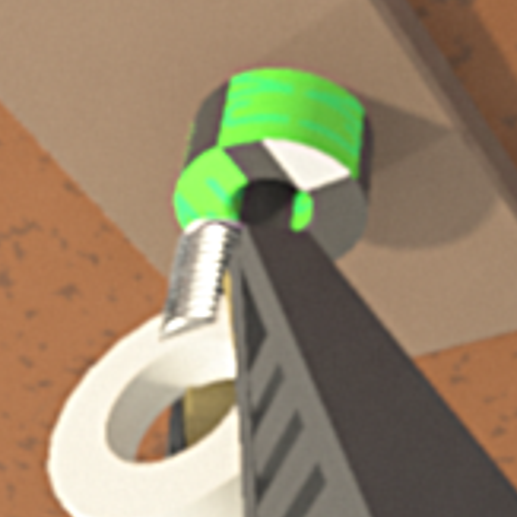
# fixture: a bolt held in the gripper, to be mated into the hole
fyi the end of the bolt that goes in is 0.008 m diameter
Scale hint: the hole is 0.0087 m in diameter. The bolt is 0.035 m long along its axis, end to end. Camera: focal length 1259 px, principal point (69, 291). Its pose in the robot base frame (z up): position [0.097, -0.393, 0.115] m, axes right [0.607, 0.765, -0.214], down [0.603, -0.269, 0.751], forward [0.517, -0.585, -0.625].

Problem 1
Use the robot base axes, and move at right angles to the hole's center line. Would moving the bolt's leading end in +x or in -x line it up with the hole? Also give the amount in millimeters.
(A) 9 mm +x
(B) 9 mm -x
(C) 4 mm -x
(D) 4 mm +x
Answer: A
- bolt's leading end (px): (219, 247)
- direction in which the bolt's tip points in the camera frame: [0.20, -0.66, 0.73]
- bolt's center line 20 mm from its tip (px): (192, 396)
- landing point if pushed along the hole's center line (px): (238, 149)
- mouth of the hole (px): (270, 210)

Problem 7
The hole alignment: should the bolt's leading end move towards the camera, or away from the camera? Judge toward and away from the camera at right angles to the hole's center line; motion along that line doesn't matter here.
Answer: away

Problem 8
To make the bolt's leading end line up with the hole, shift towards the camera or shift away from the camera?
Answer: away

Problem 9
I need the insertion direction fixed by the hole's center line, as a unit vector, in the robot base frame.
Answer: [0.00, 0.00, -1.00]
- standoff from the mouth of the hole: 14 mm

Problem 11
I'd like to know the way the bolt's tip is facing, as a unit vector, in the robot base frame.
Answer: [0.10, -0.09, -0.99]

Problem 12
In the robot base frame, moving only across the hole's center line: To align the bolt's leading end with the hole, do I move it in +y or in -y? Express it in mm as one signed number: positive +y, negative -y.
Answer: -2

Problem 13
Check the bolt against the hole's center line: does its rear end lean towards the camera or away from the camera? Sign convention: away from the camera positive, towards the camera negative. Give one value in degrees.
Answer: -8
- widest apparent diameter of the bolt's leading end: 80 px
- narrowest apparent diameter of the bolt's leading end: 61 px

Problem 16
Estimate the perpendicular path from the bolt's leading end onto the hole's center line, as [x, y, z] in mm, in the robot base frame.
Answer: [9.1, -1.7, 0.0]

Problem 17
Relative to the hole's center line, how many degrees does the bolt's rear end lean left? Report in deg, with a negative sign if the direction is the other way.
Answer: 0
